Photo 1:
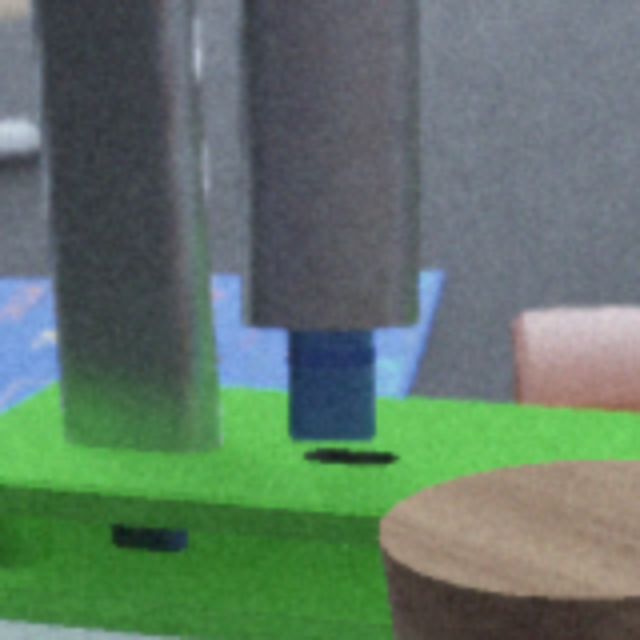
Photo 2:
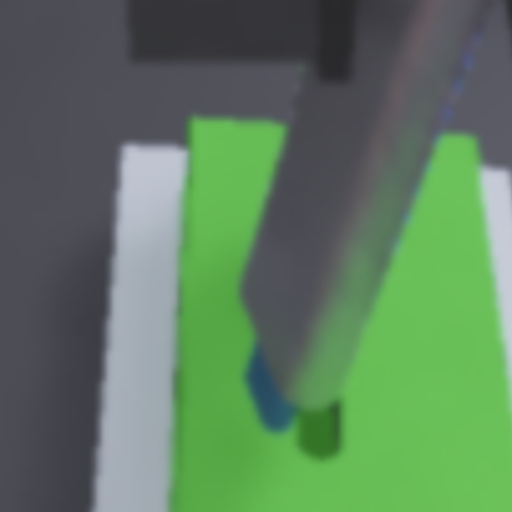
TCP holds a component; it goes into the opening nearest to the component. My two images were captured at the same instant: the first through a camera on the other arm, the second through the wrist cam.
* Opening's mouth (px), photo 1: (350, 457)
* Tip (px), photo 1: (332, 439)
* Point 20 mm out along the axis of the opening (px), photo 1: (336, 155)
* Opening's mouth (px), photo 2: (318, 418)
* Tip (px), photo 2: (267, 400)
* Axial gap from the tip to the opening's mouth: 2.4 mm
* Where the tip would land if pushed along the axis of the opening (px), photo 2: (263, 420)
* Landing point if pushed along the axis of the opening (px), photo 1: (333, 475)

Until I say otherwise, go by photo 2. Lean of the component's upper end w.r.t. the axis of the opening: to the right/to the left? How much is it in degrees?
Right, 5°

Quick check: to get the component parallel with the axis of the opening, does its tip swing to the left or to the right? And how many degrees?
Right, 5°

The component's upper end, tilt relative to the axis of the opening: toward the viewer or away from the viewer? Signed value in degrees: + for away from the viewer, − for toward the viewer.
1

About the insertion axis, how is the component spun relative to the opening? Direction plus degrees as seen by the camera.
CCW 20°

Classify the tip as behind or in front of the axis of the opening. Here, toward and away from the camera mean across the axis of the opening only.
In front

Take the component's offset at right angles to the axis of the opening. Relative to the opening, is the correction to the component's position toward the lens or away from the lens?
Away from the lens

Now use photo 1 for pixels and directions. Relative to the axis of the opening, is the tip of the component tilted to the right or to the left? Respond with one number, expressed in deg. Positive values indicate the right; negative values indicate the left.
-2

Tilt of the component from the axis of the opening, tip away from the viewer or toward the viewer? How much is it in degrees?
Toward, 5°

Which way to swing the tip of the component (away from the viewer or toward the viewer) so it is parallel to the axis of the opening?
Away
